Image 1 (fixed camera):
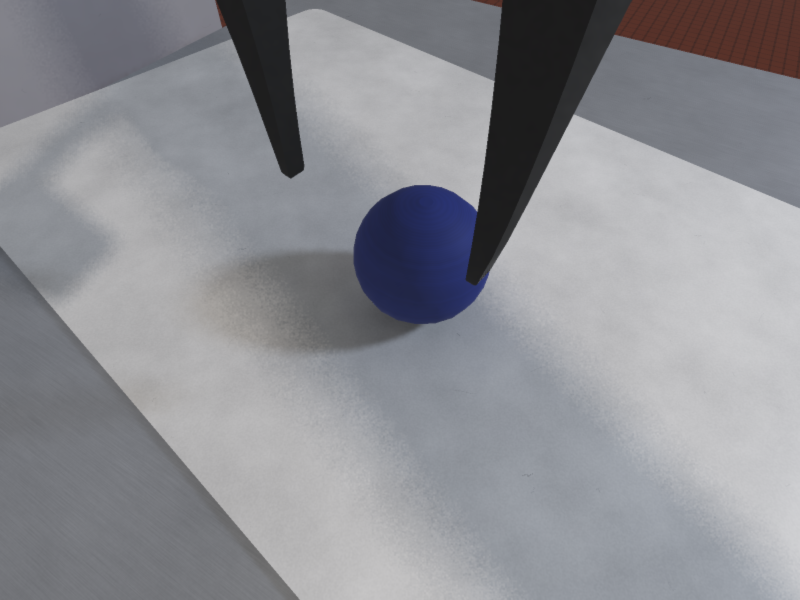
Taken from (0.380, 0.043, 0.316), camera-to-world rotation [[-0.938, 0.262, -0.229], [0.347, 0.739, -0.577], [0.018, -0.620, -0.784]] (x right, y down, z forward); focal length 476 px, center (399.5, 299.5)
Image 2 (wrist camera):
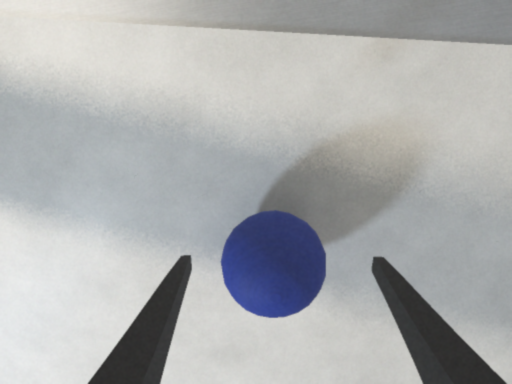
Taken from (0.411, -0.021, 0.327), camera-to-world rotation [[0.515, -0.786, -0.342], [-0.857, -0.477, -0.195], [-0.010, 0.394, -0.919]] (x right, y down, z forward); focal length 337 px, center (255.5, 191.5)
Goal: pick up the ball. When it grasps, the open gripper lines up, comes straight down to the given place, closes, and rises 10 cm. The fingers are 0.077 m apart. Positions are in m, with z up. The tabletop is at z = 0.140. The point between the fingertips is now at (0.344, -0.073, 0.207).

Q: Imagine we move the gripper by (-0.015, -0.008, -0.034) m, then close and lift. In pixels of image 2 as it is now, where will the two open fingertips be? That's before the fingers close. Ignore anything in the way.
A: (203, 251) and (346, 252)

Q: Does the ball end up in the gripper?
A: Yes.

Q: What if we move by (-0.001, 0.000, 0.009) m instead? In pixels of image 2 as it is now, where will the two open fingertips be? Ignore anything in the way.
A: (186, 275) and (378, 276)

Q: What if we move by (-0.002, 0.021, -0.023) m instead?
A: (159, 216) and (320, 217)

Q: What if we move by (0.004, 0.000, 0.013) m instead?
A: (190, 272) and (389, 273)

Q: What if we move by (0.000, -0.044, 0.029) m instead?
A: (283, 358) and (490, 360)
